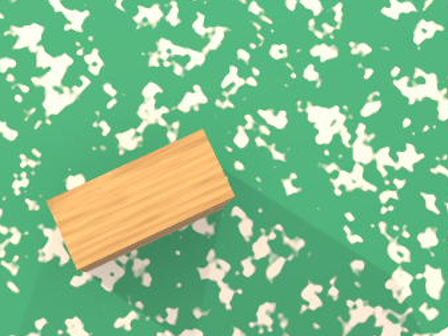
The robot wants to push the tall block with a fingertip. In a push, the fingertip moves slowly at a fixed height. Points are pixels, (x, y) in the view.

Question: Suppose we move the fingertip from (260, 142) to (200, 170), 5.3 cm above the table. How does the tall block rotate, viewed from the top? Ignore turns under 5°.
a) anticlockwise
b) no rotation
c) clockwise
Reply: b
